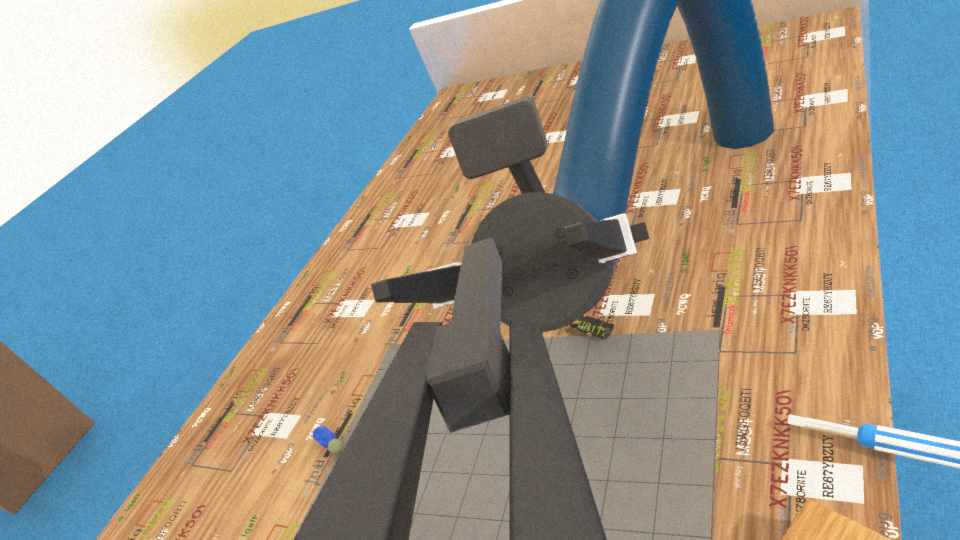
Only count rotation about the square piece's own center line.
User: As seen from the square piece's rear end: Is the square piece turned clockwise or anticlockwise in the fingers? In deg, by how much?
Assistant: 20 degrees anticlockwise

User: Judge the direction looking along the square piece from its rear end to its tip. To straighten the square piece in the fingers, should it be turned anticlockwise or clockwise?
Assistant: Clockwise

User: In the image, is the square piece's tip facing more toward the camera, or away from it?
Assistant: Away

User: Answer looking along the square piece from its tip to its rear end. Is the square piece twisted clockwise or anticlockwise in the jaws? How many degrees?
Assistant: 20 degrees clockwise

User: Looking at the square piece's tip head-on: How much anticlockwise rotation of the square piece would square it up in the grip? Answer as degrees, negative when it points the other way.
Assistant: +20
